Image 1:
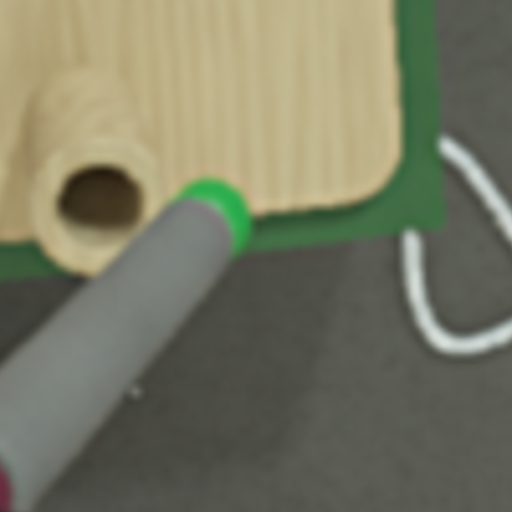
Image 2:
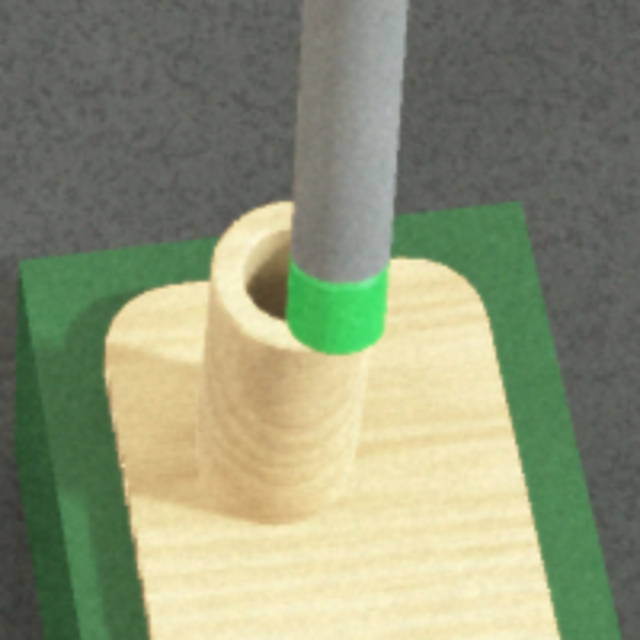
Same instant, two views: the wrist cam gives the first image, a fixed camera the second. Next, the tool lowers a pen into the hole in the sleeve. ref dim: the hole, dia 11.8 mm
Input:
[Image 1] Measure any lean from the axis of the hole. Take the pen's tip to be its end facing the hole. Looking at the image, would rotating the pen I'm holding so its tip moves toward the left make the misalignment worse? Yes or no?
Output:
No

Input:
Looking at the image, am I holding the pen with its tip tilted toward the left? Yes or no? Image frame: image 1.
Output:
No

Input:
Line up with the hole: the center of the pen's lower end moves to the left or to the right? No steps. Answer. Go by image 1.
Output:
left

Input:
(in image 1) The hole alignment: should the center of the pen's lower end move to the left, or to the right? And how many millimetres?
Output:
14 mm left
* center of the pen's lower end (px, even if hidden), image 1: (213, 215)
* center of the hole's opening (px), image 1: (100, 208)
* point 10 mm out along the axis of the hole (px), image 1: (105, 232)
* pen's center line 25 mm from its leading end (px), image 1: (157, 278)
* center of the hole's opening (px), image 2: (296, 273)
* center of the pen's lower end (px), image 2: (335, 329)
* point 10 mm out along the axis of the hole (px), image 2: (302, 227)
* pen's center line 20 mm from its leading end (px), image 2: (344, 180)
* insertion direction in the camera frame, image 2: [-0.01, 0.54, 0.84]
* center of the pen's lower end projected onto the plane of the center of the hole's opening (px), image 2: (328, 381)
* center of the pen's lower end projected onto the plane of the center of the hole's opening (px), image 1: (202, 188)

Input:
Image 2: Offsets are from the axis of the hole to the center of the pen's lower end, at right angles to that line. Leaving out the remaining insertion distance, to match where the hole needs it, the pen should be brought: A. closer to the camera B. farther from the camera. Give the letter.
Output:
B

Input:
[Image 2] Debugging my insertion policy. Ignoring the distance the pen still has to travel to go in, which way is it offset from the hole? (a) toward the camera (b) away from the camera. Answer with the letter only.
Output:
a
